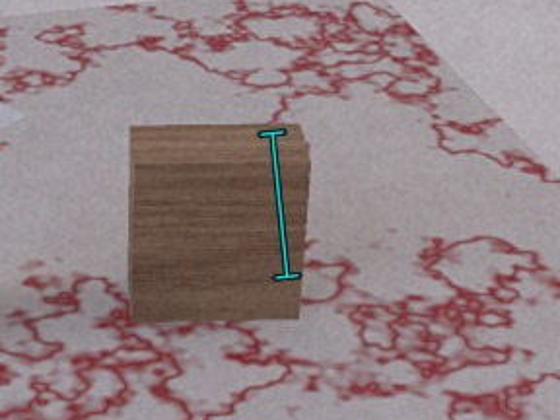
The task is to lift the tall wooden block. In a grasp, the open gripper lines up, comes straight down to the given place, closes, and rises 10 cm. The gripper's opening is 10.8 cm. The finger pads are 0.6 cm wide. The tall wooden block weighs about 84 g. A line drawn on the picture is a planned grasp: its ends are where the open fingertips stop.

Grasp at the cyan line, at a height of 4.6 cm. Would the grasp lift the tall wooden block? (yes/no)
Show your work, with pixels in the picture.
Open fingertips: (272, 133) and (287, 276)
Way in: clear.
The fingers overlap it by 2.5 cm from their tips.
Width at the pads: 3.1 cm
Once gripped, the pads press on it head-on.
Weight: about 84 g
Center of mass: (215, 223), 2.4 cm horizontally from the middle of where it's gripped
The pads can hold that.
Answer: yes
